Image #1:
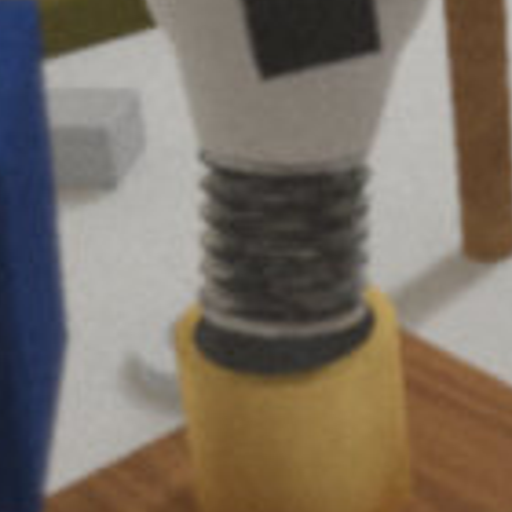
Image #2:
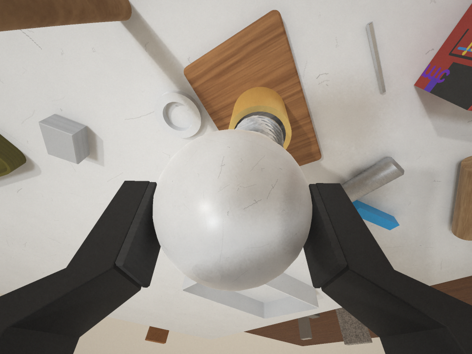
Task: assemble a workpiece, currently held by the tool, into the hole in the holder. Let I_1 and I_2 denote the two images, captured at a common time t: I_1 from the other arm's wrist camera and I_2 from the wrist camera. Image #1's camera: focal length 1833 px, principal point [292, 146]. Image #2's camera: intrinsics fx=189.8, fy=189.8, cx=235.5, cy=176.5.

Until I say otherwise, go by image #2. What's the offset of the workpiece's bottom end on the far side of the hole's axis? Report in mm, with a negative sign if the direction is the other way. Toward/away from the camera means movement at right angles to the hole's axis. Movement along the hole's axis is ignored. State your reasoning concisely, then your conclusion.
Image #2: leading end at [258, 139], hole at [259, 137]
Image #1: leading end at [282, 309], hole at [284, 325]
Let g be the gap along the axis, d the offset away from image #2's camera, and s the offset to the right in image #2
s ≈ -0.2 mm
In image #2 it looks 1.2 mm out along the axis: 0.49 g + 0.87 d = 1.2
In image #1 it looks 2.4 mm out along the axis: 0.86 g - 0.1 d - 0.5 s = 2.4
Solving: g = 2.7 mm, d = -0.1 mm
Answer: -0.1

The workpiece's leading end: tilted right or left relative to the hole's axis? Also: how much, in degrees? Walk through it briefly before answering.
Leading end at [258, 139]
50 mm back along its center line: [235, 198]
If it were straight, that would be at [259, 218]
The difference has a component of 22.3 px left
At about 3.22 px/mm, that's 22.3 / 3.22 = 6.9 mm
Its back end leans asin(6.9 / 50) = 8° that way, so its leading end points right
Answer: 8 deg right

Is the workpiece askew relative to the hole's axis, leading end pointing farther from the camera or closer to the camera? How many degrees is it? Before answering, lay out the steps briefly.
Leading end at [258, 139]
50 mm back along its center line: [235, 198]
If it were straight, that would be at [259, 218]
The difference has a component of 17.0 px closer to the camera
At about 2.09 px/mm, that's 17.0 / 2.09 = 8.1 mm
Its back end leans asin(8.1 / 50) = 9° that way, so its leading end points farther from the camera
Answer: 9 deg farther

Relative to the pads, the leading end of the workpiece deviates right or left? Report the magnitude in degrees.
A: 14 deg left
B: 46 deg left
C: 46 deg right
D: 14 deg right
D
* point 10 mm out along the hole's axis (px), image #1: [277, 266]
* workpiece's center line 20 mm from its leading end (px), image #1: [285, 179]
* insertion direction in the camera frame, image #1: [0.10, 0.90, 0.42]
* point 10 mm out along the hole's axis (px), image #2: [259, 147]
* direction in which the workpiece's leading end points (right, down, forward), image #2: [0.24, -0.52, 0.82]
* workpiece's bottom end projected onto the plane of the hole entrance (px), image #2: [258, 136]
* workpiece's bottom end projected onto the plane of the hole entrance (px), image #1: [284, 324]

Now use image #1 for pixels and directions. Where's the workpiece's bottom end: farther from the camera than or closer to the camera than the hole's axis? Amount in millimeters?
0.2 mm farther
